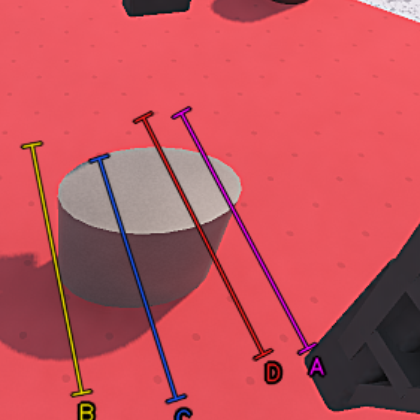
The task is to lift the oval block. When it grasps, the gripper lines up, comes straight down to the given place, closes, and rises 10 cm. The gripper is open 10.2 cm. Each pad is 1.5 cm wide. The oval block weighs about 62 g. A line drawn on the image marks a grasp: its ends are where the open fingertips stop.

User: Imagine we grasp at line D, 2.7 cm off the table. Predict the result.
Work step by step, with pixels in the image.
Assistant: Open fingertips: [143, 117] and [263, 354]
Way in: clear.
The fingers overlap it by 1.7 cm from their tips.
Width at the pads: 3.3 cm
Once gripped, the pads press on it about 15° from head-on.
Weight: about 62 g
Center of mass: [141, 229], 1.7 cm horizontally from the middle of where it's gripped
The pads can hold that.
Answer: It's held firmly, and lifts cleanly.
